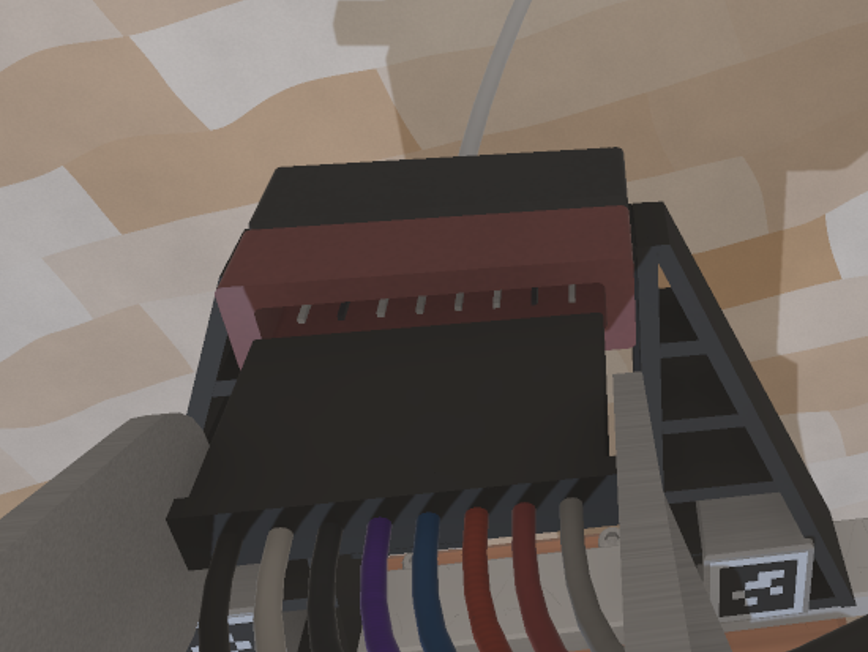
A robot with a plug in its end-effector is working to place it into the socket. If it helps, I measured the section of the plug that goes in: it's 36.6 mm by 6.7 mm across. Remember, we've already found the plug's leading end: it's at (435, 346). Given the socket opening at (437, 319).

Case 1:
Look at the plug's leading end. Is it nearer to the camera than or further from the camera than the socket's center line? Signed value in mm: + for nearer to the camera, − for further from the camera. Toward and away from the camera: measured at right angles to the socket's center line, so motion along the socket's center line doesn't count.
-1.7

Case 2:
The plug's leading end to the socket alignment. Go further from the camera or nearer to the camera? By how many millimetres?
nearer, 1.7 mm

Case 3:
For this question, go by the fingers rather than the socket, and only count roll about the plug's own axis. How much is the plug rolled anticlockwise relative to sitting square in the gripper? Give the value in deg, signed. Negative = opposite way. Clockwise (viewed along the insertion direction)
0.0
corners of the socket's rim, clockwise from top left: (252, 308), (604, 282), (607, 329), (267, 358)
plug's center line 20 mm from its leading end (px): (406, 509)
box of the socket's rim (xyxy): [252, 282, 607, 358]
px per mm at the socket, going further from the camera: 6.8
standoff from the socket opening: 2.3 mm
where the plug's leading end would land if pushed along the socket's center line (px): (438, 331)
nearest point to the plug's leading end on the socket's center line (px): (434, 334)
